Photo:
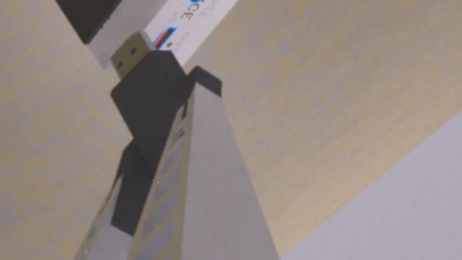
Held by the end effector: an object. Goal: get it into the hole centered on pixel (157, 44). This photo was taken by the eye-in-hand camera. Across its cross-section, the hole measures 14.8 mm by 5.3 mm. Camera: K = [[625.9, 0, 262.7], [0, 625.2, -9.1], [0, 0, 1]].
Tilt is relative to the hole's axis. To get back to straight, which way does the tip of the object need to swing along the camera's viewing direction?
Away from the camera
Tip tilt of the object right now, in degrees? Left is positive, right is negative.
-4.0°
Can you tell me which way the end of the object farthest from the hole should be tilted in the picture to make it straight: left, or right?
Right
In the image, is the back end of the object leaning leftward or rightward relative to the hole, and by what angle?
Leftward, 4.0°
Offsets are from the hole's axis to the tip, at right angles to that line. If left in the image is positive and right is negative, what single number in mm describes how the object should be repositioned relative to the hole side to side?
-8 mm
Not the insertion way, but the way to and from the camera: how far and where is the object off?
12 mm too close to the camera
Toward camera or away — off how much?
12 mm toward the camera.
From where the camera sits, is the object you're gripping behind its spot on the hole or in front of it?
In front
